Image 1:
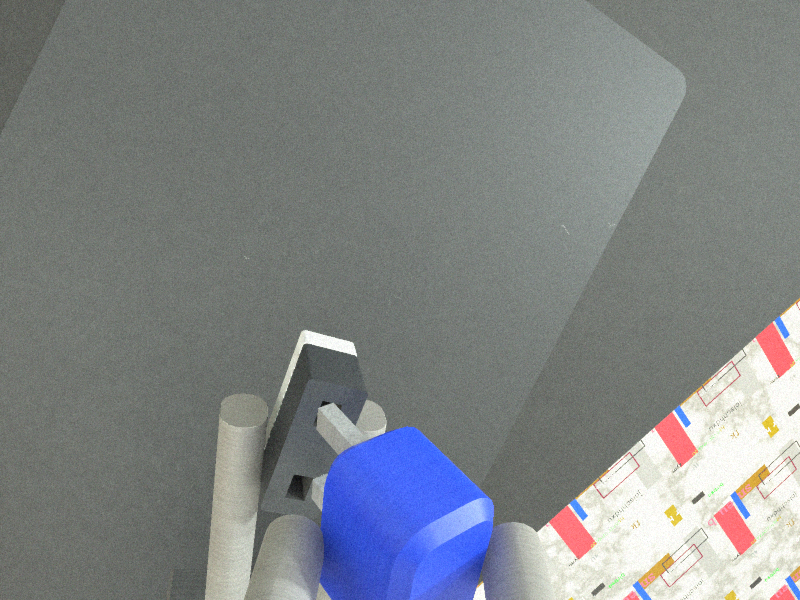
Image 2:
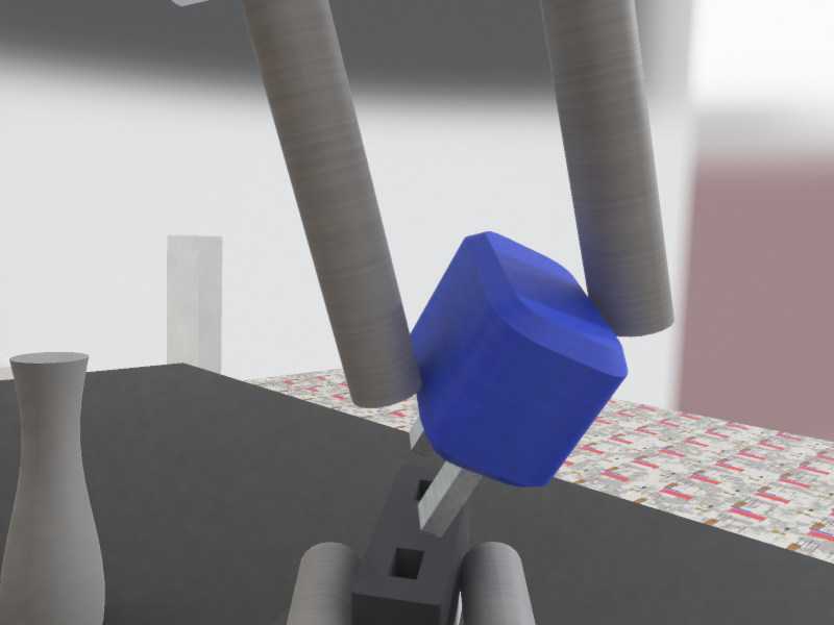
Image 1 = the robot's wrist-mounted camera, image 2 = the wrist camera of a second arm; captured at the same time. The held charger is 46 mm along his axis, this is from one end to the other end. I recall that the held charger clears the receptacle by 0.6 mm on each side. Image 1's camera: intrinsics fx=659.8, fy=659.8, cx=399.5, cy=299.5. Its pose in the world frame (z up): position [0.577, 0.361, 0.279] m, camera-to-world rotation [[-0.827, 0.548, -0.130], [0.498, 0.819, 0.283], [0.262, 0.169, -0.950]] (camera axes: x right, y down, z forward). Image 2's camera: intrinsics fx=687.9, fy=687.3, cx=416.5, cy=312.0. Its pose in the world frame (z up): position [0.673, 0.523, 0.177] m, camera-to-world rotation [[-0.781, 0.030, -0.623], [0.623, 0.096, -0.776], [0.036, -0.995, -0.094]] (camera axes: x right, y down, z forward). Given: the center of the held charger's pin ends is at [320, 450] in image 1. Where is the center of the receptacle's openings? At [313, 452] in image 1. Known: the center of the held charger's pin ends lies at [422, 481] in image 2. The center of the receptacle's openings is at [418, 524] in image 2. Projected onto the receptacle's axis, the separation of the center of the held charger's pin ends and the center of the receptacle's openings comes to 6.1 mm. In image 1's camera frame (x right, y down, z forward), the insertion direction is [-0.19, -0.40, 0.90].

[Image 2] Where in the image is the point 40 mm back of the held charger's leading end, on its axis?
[530, 310]
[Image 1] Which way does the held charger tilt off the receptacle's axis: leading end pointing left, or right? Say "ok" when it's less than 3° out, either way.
left
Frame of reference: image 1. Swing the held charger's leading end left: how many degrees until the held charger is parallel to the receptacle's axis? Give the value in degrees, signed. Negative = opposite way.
-25
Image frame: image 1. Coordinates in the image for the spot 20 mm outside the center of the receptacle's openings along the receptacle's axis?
[319, 507]
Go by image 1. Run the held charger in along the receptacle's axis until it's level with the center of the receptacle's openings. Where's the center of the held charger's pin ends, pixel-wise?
[318, 435]
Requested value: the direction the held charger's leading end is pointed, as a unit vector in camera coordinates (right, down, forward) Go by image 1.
[-0.60, -0.46, 0.66]
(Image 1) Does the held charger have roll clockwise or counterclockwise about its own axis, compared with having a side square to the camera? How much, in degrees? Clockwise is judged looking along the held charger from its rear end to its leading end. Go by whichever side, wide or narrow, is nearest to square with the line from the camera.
clockwise, 31°
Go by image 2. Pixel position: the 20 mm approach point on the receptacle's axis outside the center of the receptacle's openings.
[418, 429]
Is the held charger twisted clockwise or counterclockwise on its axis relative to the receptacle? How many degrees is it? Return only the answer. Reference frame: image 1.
counterclockwise, 18°
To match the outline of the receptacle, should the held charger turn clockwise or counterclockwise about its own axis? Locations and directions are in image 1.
clockwise
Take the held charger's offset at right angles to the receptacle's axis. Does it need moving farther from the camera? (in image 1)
Yes.
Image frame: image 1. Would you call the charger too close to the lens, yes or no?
Yes
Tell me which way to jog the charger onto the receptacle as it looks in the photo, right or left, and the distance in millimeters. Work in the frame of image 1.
Left, 1.9 millimeters
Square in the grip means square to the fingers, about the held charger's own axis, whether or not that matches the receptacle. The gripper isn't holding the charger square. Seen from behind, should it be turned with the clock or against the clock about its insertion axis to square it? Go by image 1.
It should be turned against the clock.
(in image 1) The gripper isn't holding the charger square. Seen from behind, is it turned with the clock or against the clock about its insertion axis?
It's turned with the clock.
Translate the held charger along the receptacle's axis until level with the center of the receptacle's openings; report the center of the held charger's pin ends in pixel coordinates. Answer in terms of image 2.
[422, 508]
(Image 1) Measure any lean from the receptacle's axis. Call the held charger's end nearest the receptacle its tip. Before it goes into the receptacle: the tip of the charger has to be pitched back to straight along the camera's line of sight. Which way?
Away from the lens
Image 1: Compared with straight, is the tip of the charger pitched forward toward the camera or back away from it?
The tip is pitched forward toward the camera.
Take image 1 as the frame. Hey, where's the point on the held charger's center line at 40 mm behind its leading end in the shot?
[426, 575]
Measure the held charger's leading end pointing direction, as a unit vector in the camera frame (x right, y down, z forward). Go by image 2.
[-0.46, 0.81, 0.36]
